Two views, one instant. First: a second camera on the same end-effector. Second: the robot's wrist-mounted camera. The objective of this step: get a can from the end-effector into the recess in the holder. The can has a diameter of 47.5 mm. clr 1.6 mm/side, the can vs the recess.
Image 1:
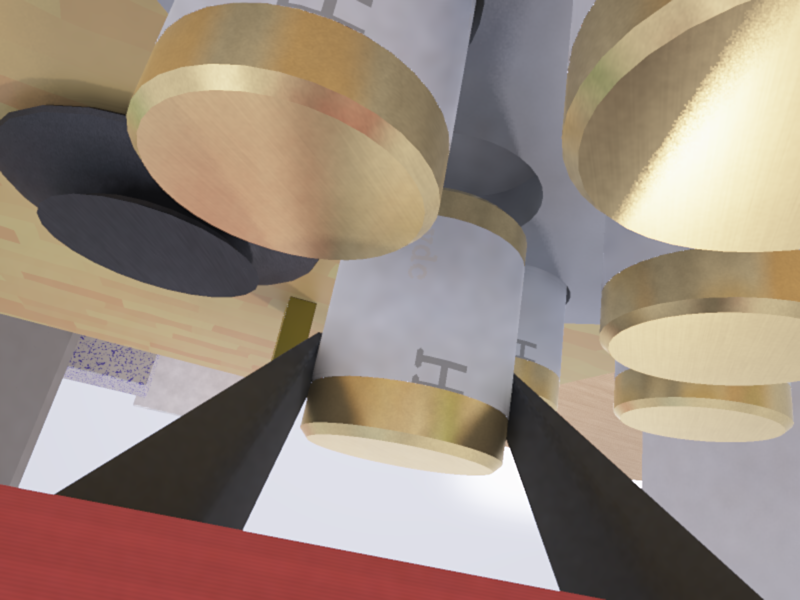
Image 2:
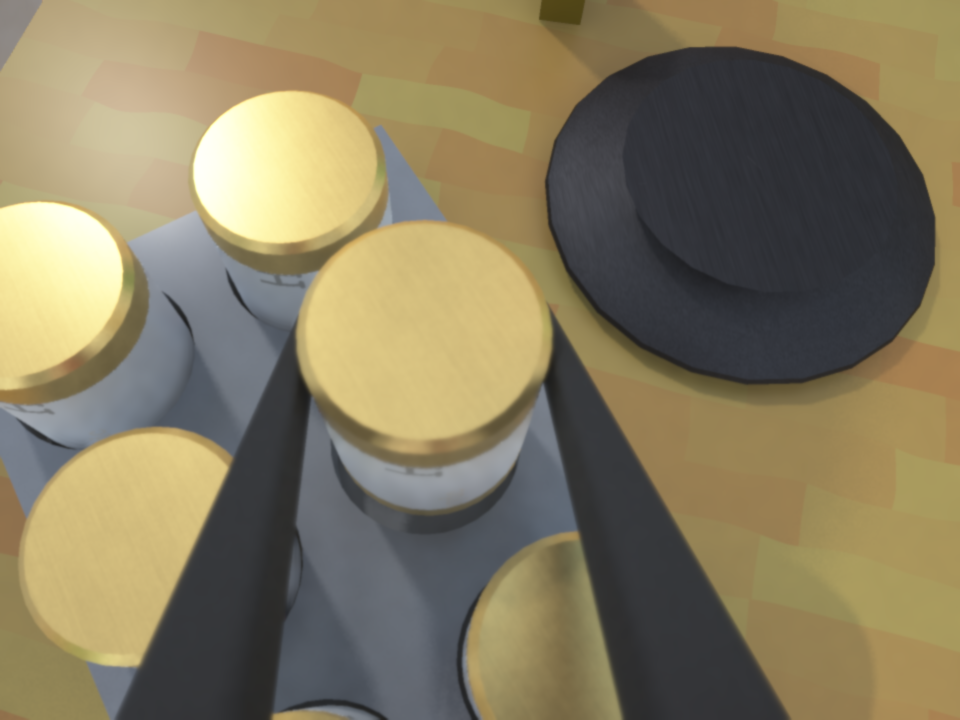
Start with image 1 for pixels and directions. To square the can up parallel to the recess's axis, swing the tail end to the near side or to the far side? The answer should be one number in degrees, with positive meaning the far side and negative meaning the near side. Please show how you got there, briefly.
Leading end at [438, 232]
50 mm back along its center line: [406, 414]
If it were straight, that would be at [406, 414]
The difference has a component of 0.1 px to the near side
At about 0.78 px/mm, that's 0.1 / 0.78 = 0.1 mm
Its tail end leans asin(0.1 / 50) = 0° that way
Final answer: 0
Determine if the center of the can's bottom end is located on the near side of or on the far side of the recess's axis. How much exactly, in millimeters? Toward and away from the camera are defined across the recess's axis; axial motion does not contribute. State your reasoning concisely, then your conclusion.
Image 1: leading end at [438, 232], recess at [449, 192]
Image 2: leading end at [429, 423], recess at [426, 438]
Let g be the gap along the axis, d the offset away from image 1's camera, and s the offset to the right in image 1
s ≈ -1.2 mm
In image 1 it looks 10.9 mm out along the axis: 0.84 g + 0.55 d = 10.9
In image 2 it looks 3.9 mm out along the axis: 0.28 g + 0.96 d - 0.05 s = 3.9
Solving: g = 12.8 mm, d = 0.3 mm
Final answer: Far side, 0.3 mm
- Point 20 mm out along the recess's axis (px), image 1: [438, 256]
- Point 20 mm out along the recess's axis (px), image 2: [424, 415]
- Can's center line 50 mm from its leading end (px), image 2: [426, 346]
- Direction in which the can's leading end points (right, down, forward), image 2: [-0.04, 0.37, 0.93]
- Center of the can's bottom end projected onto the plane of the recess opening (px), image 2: [430, 437]
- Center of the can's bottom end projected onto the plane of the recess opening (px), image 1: [445, 192]
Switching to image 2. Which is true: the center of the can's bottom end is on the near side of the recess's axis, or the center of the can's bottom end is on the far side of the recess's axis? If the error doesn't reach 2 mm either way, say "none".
none
